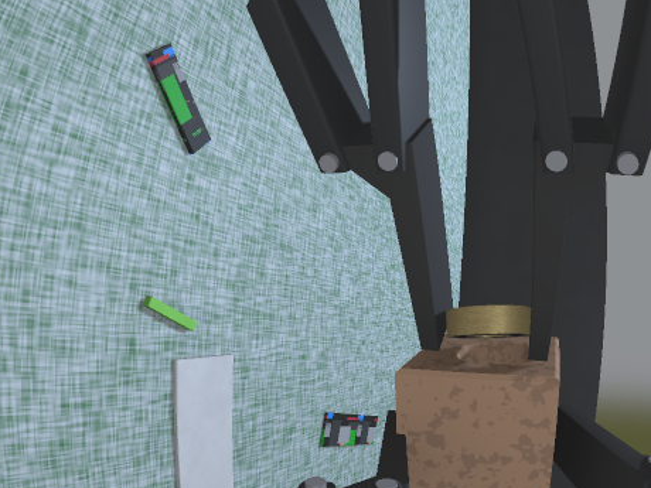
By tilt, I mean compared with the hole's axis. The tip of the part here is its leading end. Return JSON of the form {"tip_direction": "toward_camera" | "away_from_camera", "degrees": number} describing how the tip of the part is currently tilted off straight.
{"tip_direction": "toward_camera", "degrees": 17}

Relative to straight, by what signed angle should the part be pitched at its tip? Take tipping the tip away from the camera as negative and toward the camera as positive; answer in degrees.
-17°

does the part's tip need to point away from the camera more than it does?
yes

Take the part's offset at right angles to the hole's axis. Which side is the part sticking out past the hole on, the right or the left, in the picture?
left

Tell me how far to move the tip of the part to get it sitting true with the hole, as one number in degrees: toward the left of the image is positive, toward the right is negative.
2°

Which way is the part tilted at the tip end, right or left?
Right
